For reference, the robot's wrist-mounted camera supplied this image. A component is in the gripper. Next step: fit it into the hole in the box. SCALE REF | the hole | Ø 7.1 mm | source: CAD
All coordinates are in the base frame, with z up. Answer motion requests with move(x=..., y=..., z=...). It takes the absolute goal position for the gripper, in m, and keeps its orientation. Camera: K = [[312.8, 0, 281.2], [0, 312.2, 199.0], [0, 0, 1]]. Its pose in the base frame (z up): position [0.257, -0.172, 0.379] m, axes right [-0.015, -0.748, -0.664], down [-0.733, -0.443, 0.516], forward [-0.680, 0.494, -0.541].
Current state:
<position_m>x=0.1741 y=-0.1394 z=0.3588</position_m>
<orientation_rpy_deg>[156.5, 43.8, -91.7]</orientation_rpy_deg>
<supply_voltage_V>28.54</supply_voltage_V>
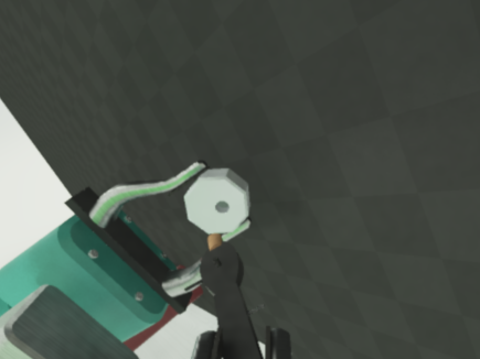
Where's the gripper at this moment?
x=0.1741 y=-0.1394 z=0.3588

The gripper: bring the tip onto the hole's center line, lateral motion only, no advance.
move(x=0.1762, y=-0.1384, z=0.3586)
